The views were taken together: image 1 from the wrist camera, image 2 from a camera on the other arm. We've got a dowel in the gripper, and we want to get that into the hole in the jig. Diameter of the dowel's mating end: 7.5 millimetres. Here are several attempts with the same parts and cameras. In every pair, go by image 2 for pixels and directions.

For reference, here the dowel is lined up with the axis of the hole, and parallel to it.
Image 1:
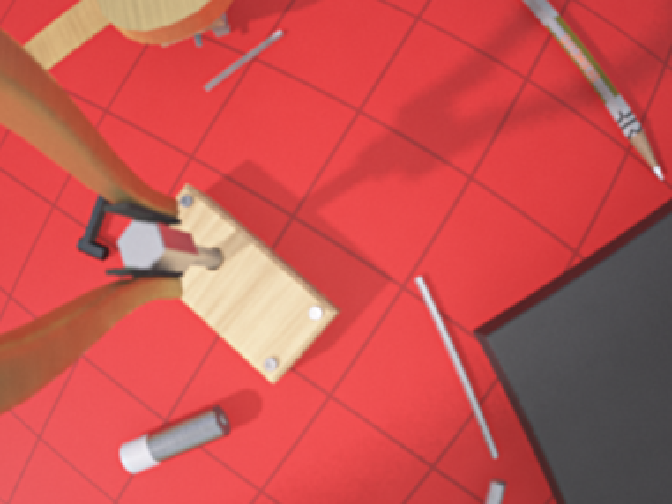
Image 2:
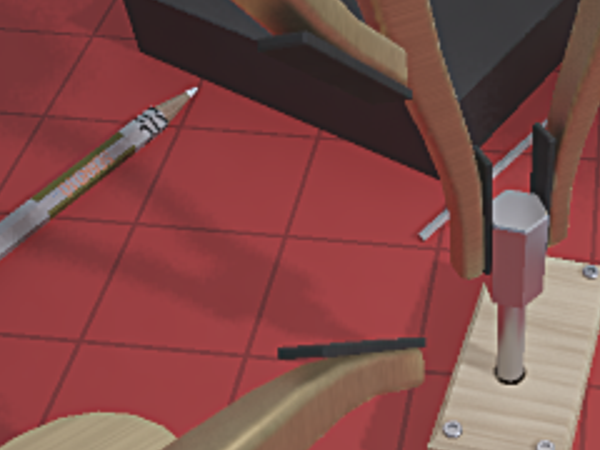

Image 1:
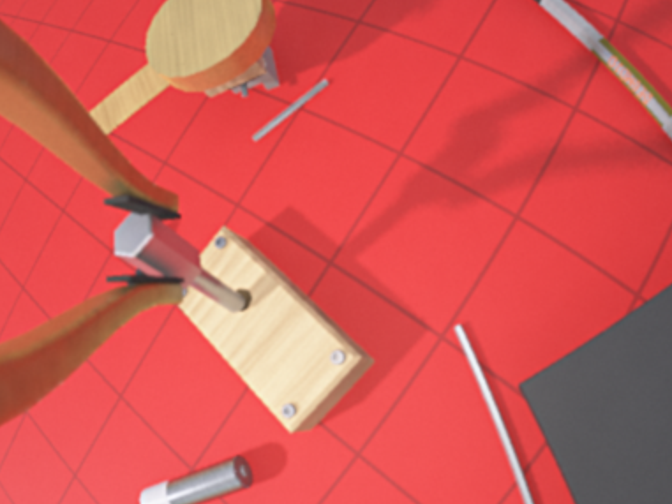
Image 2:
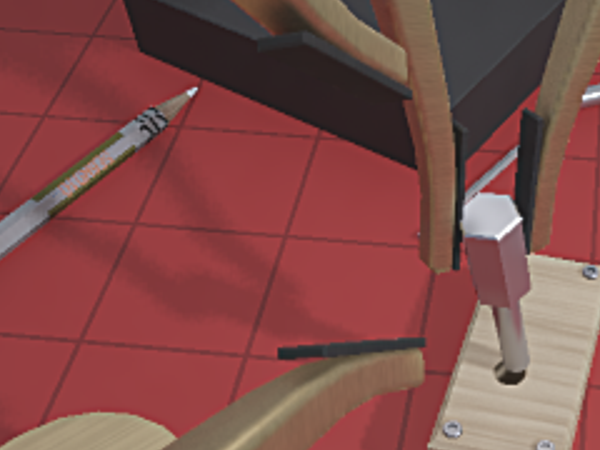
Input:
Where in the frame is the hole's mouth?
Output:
(509, 372)

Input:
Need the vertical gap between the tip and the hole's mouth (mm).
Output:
3.0 mm
